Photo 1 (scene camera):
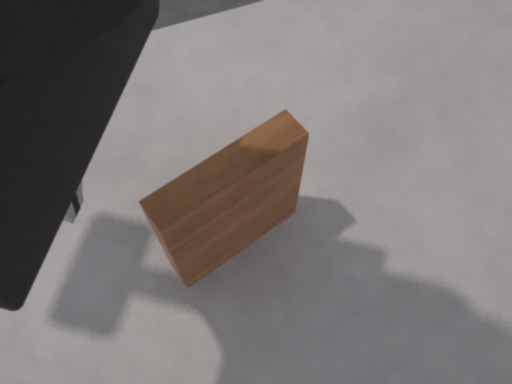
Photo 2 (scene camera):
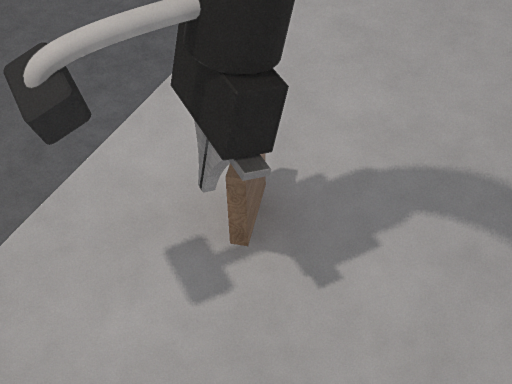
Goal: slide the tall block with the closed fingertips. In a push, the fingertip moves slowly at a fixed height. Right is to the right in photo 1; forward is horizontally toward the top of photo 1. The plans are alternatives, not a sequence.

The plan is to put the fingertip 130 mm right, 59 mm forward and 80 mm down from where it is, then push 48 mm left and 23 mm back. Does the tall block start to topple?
No

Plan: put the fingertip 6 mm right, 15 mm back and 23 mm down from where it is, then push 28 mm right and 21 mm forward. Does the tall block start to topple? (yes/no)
no
